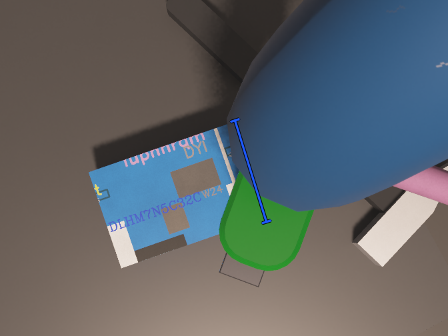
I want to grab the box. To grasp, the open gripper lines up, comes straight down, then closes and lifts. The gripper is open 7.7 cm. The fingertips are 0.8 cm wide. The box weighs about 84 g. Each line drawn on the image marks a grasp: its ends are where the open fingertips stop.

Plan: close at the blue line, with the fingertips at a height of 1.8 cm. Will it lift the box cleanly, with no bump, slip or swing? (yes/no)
yes
